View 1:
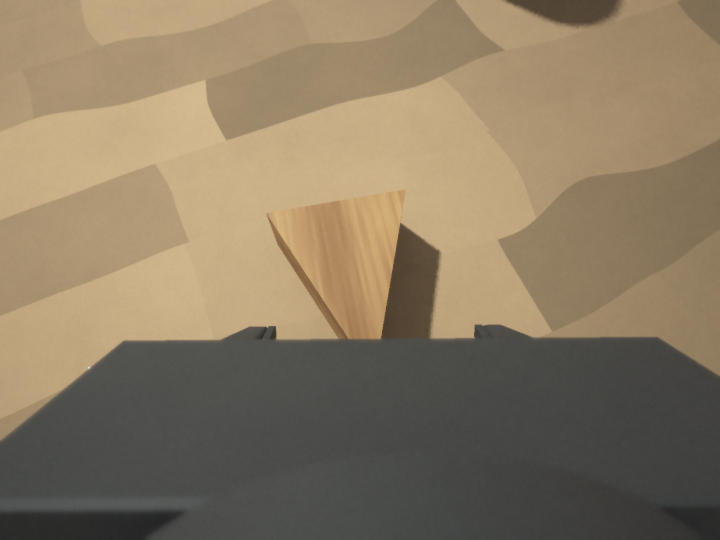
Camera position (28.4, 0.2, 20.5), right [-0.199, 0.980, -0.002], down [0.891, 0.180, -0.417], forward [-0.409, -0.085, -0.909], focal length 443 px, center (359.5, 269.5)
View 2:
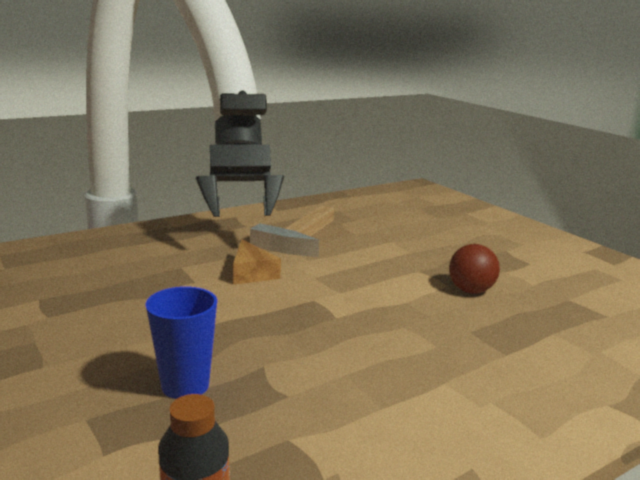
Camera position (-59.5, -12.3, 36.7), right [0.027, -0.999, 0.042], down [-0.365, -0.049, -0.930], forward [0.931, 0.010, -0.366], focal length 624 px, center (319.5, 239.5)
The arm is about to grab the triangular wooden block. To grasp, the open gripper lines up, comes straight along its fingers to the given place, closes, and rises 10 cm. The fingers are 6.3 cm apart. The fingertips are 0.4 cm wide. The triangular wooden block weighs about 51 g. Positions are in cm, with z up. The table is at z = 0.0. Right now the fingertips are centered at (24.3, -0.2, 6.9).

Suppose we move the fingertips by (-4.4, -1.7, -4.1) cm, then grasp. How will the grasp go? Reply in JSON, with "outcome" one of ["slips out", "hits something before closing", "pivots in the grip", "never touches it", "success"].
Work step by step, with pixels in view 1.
Open fingertips: (283, 258) and (424, 257)
Their height above the table: 2.8 cm
Way in: clear.
The fingers overlap it by 0.5 cm from their tips.
Width at the pads: 4.3 cm
Once gripped, the pads press on it about 20° from head-on.
Weight: about 51 g
Center of mass: (348, 267)
The pads can hold that.
Answer: {"outcome": "success"}
